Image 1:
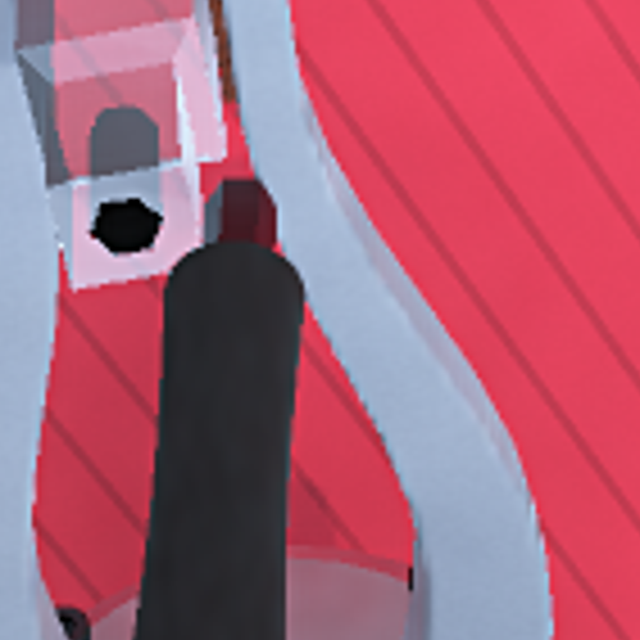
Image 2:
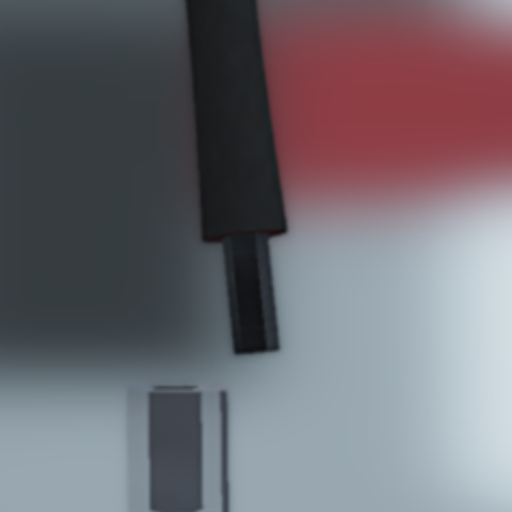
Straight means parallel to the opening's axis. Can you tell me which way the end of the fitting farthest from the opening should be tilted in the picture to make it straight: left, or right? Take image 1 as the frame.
Right
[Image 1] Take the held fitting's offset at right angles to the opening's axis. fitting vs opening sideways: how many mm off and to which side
6 mm, right
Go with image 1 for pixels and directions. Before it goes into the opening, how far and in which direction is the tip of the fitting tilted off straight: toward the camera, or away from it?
6° away from the camera
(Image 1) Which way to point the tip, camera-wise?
Toward the camera.
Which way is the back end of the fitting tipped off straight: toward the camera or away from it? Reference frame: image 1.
The back end is tipped toward the camera.
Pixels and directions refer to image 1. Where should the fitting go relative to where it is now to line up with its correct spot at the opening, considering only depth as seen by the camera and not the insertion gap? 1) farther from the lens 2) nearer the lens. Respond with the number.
1
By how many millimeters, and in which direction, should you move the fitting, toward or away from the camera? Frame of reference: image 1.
3 mm away from the camera
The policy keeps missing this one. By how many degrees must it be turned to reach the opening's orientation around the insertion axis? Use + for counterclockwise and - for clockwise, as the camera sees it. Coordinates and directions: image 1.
13°
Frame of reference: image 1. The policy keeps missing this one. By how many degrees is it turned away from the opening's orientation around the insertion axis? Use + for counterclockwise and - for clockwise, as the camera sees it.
-13°
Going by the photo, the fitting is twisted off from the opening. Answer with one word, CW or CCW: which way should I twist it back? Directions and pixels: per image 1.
CCW
